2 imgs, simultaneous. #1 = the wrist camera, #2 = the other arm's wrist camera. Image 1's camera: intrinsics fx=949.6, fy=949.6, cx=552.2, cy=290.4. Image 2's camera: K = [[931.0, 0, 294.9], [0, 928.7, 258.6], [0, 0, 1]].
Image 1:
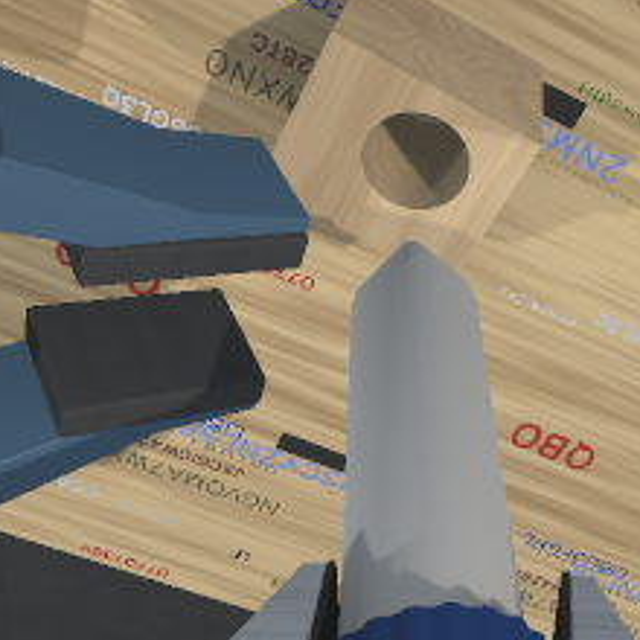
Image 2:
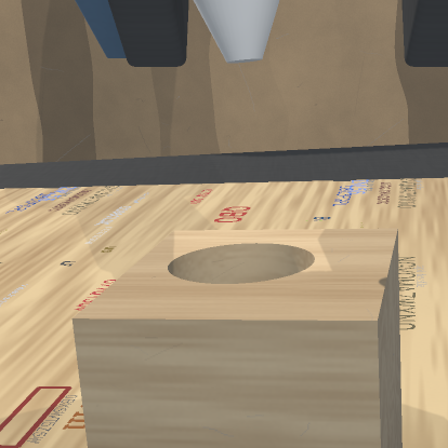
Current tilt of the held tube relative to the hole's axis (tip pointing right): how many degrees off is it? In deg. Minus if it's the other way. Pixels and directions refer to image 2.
2

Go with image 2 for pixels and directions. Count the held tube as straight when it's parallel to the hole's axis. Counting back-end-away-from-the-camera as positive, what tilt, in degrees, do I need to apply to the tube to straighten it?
-8 degrees

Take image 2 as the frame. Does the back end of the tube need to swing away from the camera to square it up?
No

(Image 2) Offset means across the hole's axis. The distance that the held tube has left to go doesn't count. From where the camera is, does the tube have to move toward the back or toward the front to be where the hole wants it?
front

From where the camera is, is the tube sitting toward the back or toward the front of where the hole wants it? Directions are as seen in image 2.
back
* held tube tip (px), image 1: (412, 253)
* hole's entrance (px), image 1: (415, 162)
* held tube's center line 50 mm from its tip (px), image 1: (421, 427)
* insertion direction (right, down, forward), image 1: [-0.01, -0.57, 0.82]
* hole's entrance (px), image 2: (241, 262)
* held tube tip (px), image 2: (244, 61)
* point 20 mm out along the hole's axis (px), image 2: (233, 140)
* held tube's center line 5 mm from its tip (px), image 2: (241, 28)
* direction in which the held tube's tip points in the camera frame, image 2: [0.10, 0.99, 0.14]
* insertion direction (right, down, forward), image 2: [0.05, 0.96, 0.27]
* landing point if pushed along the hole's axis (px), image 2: (256, 255)
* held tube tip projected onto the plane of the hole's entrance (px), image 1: (428, 176)

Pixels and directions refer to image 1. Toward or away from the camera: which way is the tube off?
Away from the camera

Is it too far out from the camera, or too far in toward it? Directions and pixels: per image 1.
Too far out from the camera, 3 mm.

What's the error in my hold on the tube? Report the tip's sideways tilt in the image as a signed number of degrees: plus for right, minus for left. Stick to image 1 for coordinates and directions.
-8°

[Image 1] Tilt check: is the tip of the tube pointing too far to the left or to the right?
left

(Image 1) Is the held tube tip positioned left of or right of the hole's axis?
right
